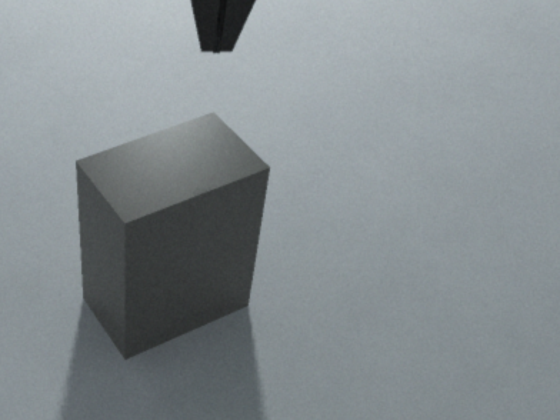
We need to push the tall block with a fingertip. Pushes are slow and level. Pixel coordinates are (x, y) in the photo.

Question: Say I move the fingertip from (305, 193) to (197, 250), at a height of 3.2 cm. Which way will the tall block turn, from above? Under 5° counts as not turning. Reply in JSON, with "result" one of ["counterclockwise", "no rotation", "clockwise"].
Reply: {"result": "clockwise"}
